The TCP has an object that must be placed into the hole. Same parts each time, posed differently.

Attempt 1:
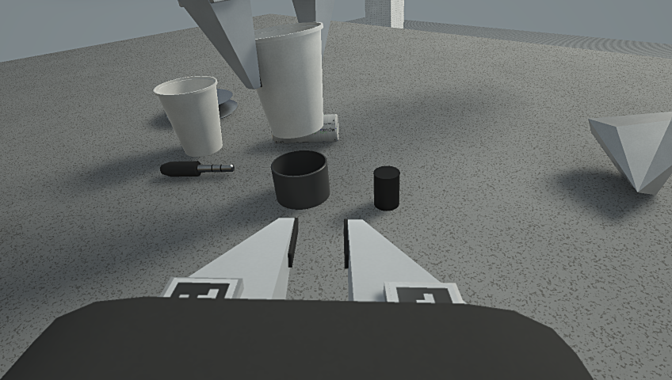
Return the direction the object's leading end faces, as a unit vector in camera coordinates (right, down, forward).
[0.14, 0.86, 0.50]

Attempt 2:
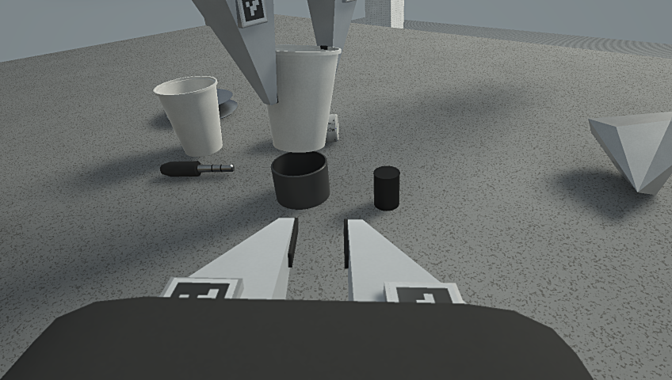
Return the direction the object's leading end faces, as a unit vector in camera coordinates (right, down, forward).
[-0.03, 0.91, 0.42]

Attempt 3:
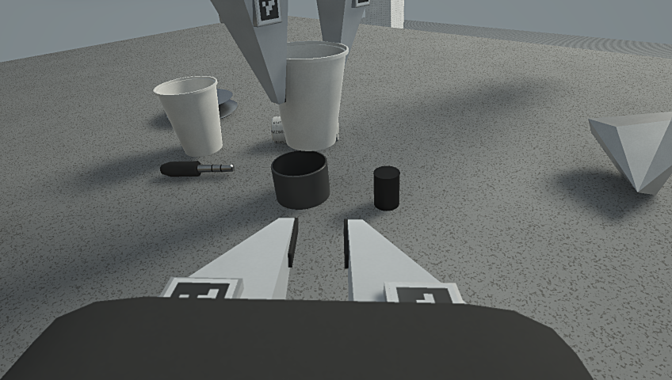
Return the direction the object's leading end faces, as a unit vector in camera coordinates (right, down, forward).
[0.02, 0.85, 0.53]

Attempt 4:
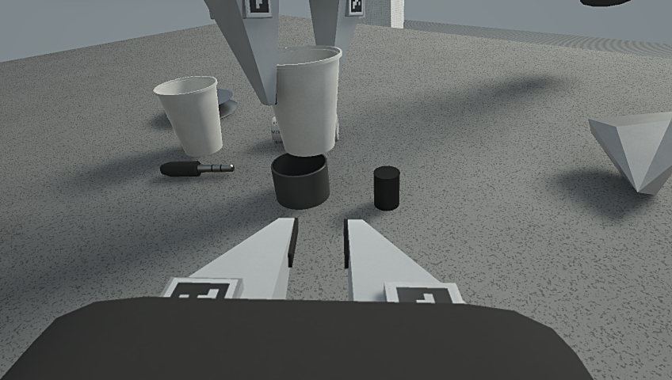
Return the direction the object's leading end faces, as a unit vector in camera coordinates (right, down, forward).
[0.07, 0.85, 0.52]

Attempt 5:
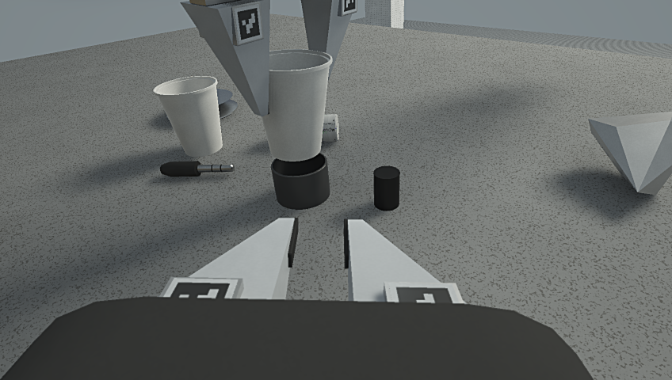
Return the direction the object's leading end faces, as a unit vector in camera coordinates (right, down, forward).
[0.01, 0.84, 0.54]

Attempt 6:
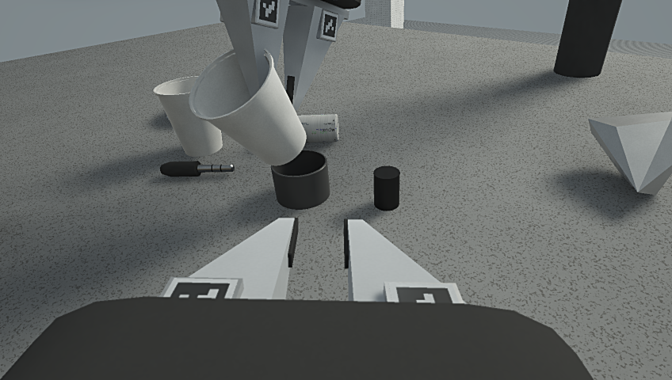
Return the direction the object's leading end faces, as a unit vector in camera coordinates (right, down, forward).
[0.37, 0.47, 0.80]
